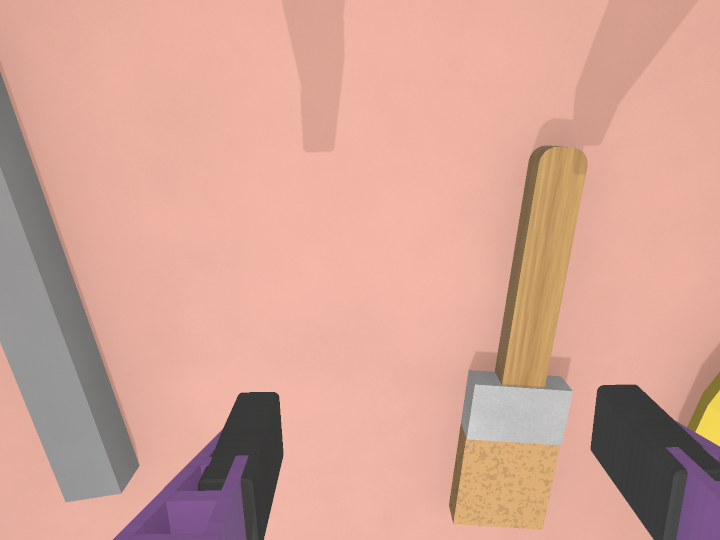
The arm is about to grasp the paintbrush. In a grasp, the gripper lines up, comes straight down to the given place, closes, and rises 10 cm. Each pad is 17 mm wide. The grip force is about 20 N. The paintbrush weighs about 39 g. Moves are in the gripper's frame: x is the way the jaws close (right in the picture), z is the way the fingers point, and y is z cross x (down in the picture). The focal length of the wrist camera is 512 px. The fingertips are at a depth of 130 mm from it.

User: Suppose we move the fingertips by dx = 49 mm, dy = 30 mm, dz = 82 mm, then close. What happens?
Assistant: It's held firmly, and lifts cleanly.

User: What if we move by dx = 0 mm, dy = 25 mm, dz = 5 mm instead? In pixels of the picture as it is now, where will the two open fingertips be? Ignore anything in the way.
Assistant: [290, 494] and [575, 488]

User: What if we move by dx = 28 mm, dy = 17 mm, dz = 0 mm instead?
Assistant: [393, 478] and [694, 472]

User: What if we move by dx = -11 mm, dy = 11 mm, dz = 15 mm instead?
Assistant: [253, 429] and [527, 424]

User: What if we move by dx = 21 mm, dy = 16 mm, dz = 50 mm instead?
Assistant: [365, 382] and [586, 378]

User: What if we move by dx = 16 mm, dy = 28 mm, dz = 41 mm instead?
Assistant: [350, 427] and [578, 423]

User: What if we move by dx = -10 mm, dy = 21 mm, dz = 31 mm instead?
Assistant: [269, 429] and [513, 425]
